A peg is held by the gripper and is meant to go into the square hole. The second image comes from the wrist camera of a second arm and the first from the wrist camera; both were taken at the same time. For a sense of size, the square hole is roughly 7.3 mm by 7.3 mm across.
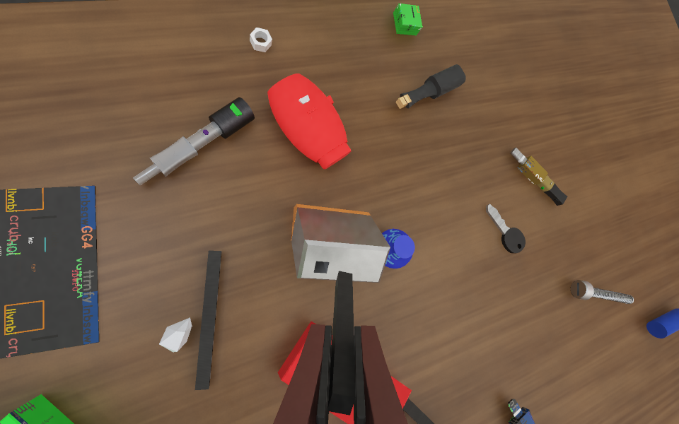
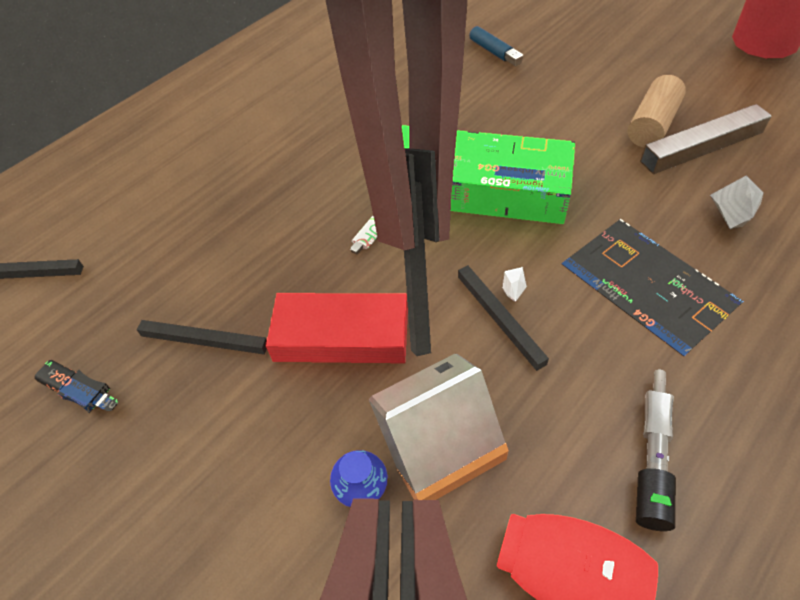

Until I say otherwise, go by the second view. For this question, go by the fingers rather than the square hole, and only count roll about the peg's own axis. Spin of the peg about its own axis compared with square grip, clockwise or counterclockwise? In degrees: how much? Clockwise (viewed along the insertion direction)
clockwise, 12 degrees
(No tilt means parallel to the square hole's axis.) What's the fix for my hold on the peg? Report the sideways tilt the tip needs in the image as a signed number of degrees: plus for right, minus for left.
15°
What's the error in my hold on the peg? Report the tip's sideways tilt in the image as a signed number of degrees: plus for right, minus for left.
-15°
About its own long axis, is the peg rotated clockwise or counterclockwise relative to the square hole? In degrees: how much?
clockwise, 1 degree
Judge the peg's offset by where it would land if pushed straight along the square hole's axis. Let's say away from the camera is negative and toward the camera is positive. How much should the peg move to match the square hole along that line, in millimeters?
-6 mm
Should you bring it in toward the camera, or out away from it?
Out away from it
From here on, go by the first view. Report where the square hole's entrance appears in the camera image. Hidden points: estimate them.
[321, 267]
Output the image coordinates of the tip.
[343, 278]
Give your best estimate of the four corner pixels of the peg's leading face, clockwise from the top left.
[338, 270], [352, 273], [349, 285], [335, 282]
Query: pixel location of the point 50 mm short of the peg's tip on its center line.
[342, 345]
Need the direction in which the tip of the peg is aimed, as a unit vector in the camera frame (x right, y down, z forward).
[0.01, -0.32, 0.95]
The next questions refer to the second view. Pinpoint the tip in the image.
[421, 351]
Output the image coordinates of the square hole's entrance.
[443, 367]
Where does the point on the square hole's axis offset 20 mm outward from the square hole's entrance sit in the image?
[430, 330]
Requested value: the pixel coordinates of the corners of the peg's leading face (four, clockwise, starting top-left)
[410, 350], [425, 347], [431, 353], [416, 356]
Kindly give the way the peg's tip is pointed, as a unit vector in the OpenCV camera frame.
[0.07, 0.94, 0.34]
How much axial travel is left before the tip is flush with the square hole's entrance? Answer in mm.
14 mm
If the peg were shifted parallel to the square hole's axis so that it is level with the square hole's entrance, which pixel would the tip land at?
[430, 378]
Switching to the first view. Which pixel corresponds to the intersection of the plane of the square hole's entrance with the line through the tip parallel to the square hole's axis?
[338, 262]
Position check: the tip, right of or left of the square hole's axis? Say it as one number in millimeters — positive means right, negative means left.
9
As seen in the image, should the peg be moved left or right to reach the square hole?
Left
